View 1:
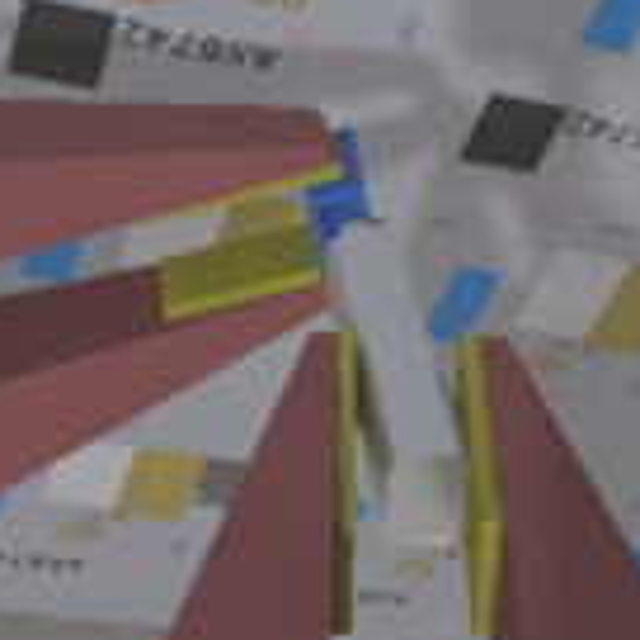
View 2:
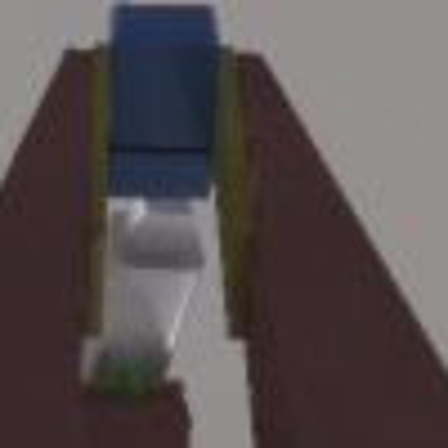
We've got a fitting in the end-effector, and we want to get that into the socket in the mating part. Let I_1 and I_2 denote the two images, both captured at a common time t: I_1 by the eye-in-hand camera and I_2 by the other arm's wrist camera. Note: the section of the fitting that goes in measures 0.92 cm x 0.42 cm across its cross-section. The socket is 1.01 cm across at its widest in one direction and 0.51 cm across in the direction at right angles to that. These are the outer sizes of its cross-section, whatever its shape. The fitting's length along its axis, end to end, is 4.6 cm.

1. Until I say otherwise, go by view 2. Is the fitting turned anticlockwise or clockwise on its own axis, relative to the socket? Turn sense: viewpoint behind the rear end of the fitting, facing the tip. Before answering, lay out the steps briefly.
Across its tip, its midline runs from (144, 203) to (191, 207)
Matched to the socket, that would run from (143, 200) to (192, 210)
So it's rolled about 9° clockwise
=> Clockwise
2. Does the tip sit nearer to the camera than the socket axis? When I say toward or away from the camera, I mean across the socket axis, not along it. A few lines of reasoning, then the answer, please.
View 2: tip at (168, 205), socket at (157, 179)
View 1: tip at (353, 240), socket at (343, 235)
Let g be the gap along the axis, d the offset away from view 2's camera, and s the offset to the right in view 2
s ≈ 1.6 mm
In view 2 it looks 3.2 mm out along the axis: 0.8 g - 0.6 d = 3.2
In view 1 it looks 1.3 mm across the axis (right is positive): 0.99 d - 0.11 s = 1.3
Solving: g = 5.1 mm, d = 1.5 mm
=> No
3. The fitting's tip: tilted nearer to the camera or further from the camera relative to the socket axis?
Nearer
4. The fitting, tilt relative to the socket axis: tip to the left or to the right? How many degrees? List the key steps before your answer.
Tip at (168, 205)
30 mm back along its center line: (116, 368)
If it were straight, that would be at (159, 388)
The difference has a component of 43.8 px to the left
At about 7.0 px/mm, that's 43.8 / 7.0 = 6.3 mm
Its rear end leans asin(6.3 / 30) = 12° that way, so its tip points to the right
=> 12 deg right
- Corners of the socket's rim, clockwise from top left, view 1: (320, 208), (354, 201), (365, 262), (331, 268)
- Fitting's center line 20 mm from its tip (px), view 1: (381, 338)
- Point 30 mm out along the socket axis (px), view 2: (148, 366)
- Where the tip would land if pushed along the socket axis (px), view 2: (169, 172)
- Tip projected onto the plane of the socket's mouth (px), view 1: (350, 223)
